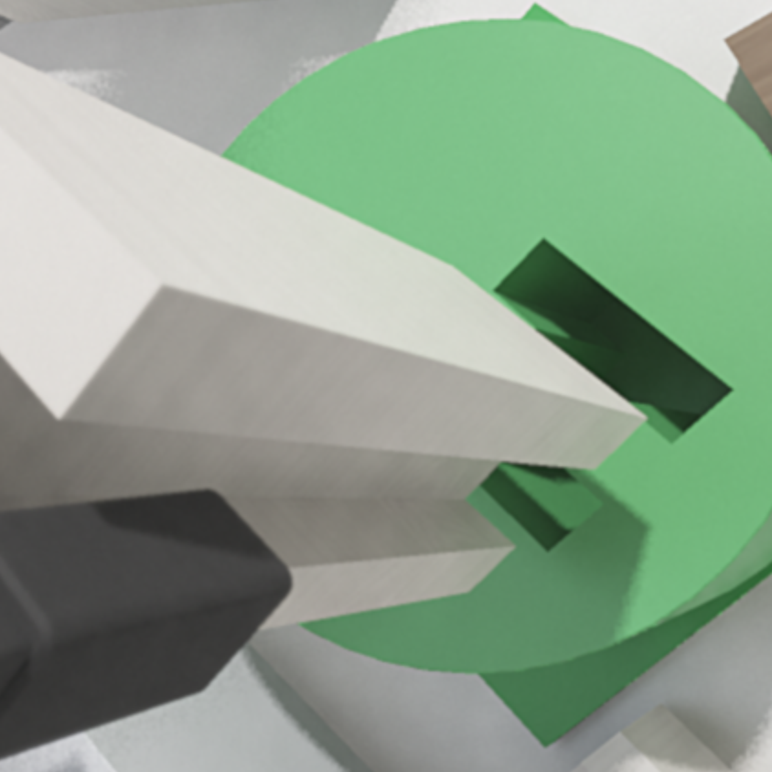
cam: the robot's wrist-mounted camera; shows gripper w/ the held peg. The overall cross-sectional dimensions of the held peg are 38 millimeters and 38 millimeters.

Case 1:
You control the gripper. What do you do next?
Twist the held peg 3 degrees clockwise, as seen from its rear end. Move the held peg 7 mm toward the top of the picture and 5 mm to the near side. Then guide it straight in.
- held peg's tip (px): (460, 426)
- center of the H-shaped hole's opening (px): (545, 393)
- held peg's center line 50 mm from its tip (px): (337, 407)
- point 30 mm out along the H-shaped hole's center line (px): (489, 385)
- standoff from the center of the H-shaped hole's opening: 27 mm
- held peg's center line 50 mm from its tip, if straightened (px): (327, 417)
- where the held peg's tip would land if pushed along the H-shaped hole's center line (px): (512, 430)
